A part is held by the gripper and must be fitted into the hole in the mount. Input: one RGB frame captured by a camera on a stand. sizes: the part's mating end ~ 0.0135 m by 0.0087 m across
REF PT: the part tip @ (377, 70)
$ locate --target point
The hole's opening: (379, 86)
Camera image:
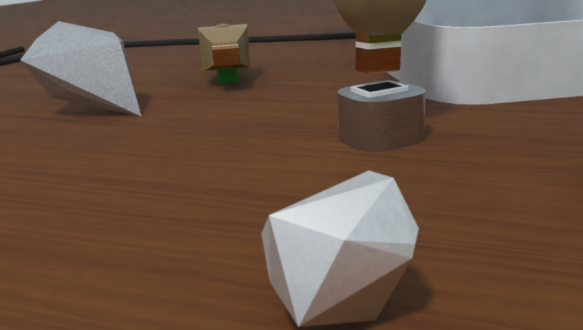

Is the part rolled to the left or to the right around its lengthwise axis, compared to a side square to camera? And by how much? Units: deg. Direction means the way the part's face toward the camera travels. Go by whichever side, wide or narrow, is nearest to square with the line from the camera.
33° right
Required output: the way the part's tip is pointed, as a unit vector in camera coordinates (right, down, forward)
[0.03, 0.94, 0.33]
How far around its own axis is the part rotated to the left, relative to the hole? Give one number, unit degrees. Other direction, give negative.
+2
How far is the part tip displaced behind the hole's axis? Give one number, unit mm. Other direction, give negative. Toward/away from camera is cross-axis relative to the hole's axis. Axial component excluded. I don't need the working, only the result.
+1.4
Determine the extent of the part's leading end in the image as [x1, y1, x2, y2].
[356, 67, 399, 73]
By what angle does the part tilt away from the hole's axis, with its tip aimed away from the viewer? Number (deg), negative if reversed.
-3
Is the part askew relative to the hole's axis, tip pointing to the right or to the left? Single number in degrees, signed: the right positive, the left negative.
-1
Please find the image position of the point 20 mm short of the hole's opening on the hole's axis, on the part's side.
(379, 30)
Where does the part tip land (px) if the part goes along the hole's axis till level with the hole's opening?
(377, 85)
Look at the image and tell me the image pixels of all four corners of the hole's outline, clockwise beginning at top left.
(355, 87), (387, 81), (403, 86), (370, 92)
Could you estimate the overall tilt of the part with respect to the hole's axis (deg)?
3
